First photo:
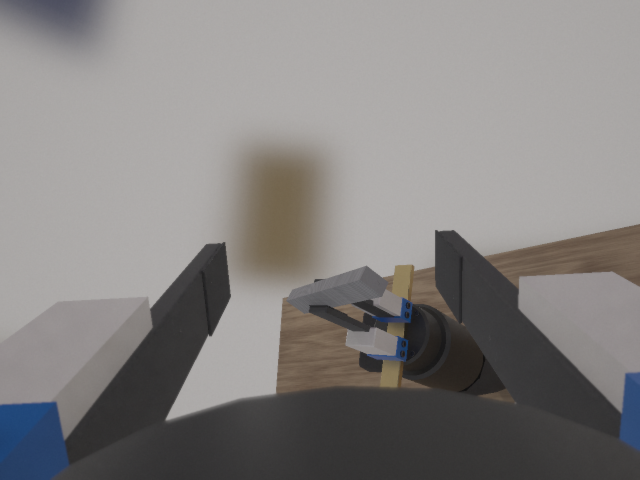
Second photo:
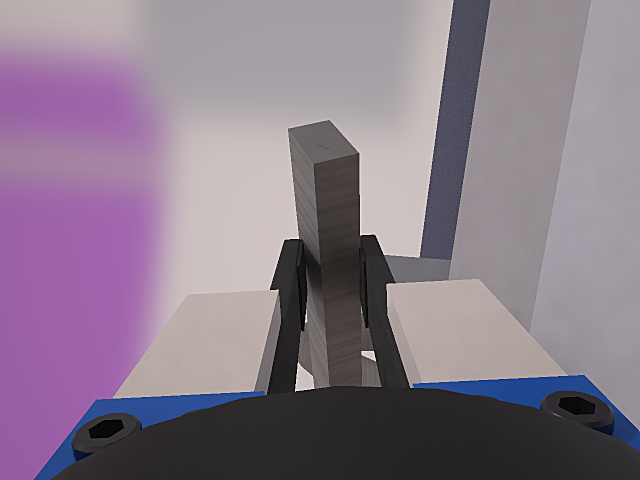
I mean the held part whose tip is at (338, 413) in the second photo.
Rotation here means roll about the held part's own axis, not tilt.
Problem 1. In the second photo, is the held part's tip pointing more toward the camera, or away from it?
Away

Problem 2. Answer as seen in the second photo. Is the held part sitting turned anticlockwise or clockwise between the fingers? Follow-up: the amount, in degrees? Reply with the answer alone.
19° anticlockwise

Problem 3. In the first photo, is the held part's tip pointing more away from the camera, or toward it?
Toward
